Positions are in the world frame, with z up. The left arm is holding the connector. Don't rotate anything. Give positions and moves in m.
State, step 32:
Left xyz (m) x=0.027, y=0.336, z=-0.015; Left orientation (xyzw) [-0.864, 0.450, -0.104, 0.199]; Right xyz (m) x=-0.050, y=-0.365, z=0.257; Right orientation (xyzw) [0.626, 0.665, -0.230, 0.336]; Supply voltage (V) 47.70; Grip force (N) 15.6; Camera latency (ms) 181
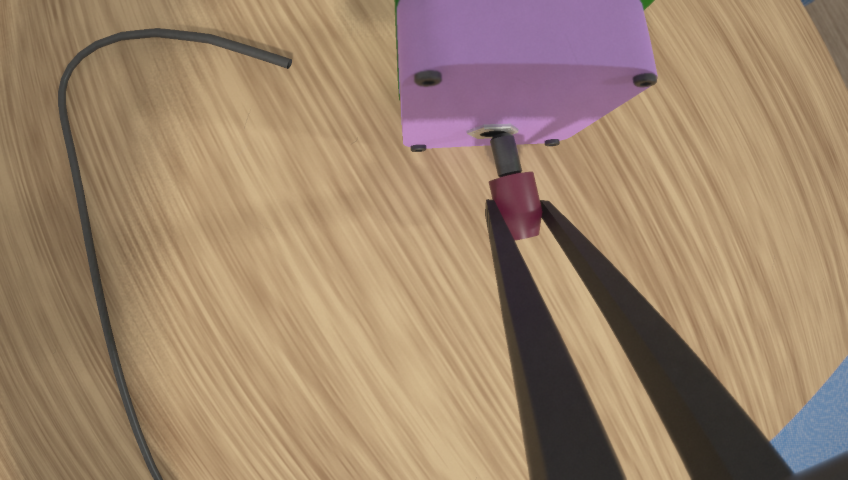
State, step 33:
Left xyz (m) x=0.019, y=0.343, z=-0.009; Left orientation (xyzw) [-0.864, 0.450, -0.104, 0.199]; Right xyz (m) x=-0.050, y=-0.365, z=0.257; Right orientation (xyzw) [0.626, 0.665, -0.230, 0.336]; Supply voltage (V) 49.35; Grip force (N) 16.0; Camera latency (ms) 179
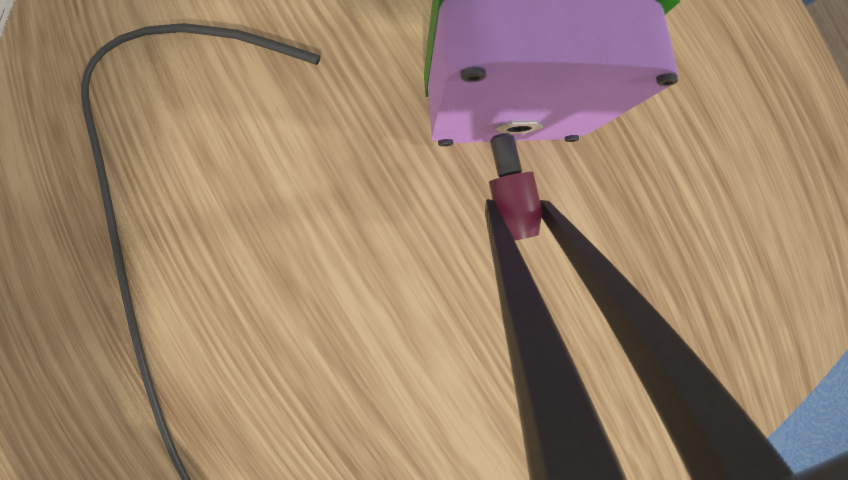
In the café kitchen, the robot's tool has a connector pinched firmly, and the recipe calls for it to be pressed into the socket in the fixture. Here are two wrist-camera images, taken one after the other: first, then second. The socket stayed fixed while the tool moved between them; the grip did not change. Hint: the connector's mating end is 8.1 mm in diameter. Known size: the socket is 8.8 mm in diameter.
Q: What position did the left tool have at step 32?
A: x=0.027, y=0.336, z=-0.015
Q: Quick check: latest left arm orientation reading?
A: [-0.864, 0.450, -0.104, 0.199]
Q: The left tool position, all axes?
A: x=0.019, y=0.343, z=-0.009
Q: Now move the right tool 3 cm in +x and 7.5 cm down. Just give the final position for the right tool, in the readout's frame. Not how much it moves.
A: x=-0.020, y=-0.365, z=0.182
